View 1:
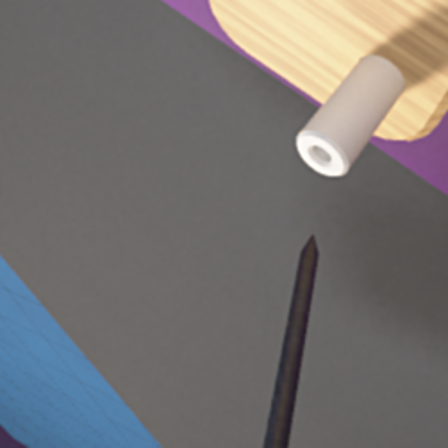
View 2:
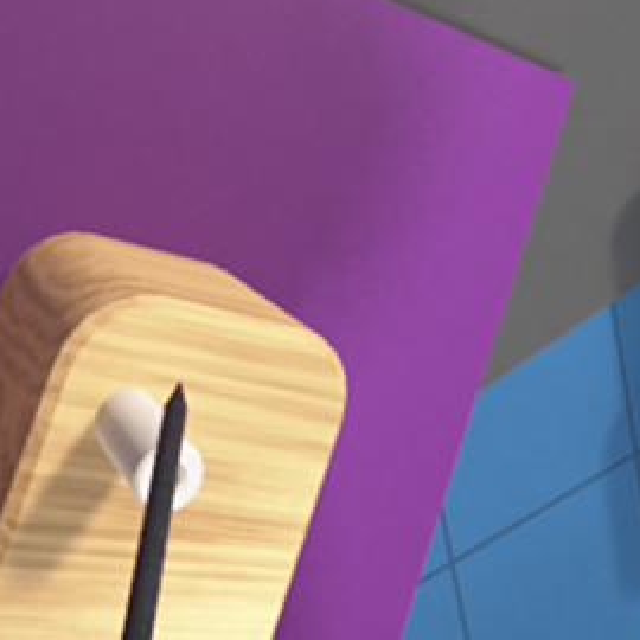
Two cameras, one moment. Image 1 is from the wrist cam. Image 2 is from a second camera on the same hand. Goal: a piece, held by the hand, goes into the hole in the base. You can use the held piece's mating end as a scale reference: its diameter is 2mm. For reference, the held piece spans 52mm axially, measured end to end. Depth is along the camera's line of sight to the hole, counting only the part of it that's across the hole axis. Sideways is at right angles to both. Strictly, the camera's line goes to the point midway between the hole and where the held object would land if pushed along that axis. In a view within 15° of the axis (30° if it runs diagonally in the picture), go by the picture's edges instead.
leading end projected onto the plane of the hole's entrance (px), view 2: (167, 370)
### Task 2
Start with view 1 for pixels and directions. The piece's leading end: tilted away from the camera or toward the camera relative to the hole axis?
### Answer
away
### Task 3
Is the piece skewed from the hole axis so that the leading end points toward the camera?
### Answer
no
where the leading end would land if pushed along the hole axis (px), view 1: (327, 214)
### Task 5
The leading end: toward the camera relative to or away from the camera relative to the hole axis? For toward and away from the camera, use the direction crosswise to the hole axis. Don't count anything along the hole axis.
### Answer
away
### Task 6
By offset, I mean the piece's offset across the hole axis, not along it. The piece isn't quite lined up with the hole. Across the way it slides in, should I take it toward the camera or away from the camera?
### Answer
toward
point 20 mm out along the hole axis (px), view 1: (198, 316)
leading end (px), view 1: (312, 235)
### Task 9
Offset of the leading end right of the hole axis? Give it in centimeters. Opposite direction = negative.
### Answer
0.4
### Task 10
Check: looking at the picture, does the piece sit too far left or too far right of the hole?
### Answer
Too far right
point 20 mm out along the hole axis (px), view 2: (265, 607)
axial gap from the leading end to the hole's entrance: 0.3 cm
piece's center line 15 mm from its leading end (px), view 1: (294, 341)
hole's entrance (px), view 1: (320, 156)
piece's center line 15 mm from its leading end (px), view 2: (155, 526)
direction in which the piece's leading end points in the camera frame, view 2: [0.00, -0.38, 0.93]
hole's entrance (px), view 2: (170, 479)
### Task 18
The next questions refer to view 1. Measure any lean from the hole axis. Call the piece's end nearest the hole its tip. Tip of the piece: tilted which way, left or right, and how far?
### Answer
16° to the left
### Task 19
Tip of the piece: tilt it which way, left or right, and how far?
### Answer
16° to the right
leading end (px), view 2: (179, 383)
